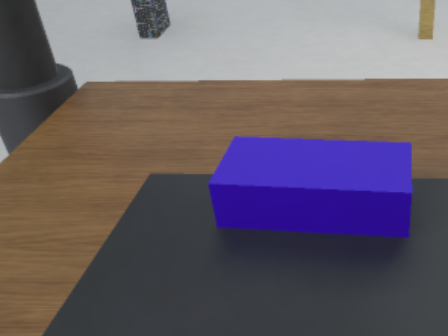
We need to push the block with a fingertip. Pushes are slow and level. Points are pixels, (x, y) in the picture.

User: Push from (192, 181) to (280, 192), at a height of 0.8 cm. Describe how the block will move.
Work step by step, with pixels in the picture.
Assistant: In the picture, it goes mostly right.
The center of mass is at (316, 184). Projected to the push's height, it's at (317, 196).
The push's line passes through the center of mass.
Pushing right, through the center of mass, slides it with almost no turn.
Answer: It slides along with almost no turn.
